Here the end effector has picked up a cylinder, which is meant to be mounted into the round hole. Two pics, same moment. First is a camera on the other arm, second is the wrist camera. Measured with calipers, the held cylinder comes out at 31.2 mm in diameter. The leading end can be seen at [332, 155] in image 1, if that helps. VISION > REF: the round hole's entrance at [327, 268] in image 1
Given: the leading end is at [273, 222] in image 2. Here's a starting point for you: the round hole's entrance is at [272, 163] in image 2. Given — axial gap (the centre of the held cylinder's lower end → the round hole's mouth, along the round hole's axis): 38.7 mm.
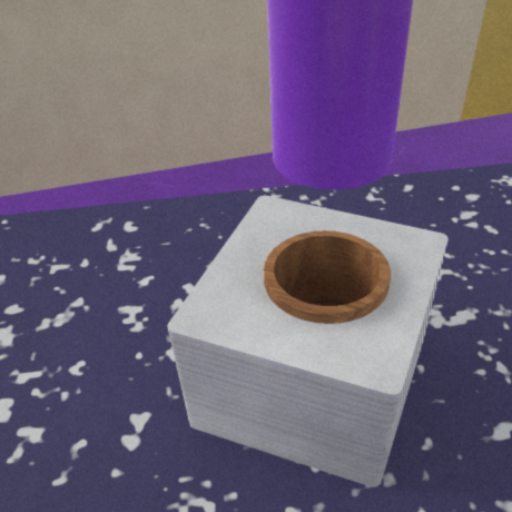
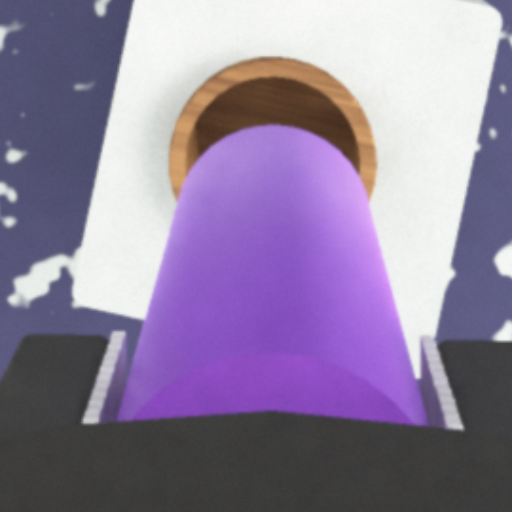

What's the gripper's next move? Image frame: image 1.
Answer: It's lined up and straight, so guide it straight in.
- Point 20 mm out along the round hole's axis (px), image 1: [330, 215]
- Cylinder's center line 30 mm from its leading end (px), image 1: [337, 35]
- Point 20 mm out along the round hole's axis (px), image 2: [271, 190]
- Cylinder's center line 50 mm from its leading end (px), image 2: [272, 335]
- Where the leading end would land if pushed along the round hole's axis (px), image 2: [274, 165]
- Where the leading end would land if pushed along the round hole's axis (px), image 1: [325, 268]
